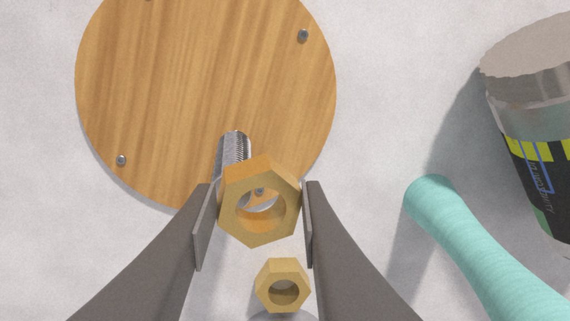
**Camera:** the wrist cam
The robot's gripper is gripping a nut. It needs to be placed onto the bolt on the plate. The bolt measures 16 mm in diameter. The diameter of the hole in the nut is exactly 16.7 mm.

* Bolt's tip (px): (231, 193)
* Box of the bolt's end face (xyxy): [211, 175, 250, 210]
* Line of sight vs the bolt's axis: 25.6 degrees
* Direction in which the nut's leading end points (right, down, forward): [-0.18, -0.40, 0.90]
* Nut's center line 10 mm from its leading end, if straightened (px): (256, 204)
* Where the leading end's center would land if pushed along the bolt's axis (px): (255, 182)
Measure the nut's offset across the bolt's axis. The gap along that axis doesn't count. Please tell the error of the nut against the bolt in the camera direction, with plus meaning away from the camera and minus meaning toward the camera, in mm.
-4.7 mm
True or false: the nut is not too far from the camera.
True
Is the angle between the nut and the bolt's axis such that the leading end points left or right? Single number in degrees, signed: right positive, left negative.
-5.7
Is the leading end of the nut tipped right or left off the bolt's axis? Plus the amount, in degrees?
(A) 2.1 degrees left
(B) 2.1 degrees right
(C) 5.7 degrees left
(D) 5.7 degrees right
C
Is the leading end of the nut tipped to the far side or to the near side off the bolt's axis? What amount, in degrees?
2.0 degrees to the near side
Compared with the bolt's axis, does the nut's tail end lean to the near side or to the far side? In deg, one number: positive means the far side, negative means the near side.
+2.0
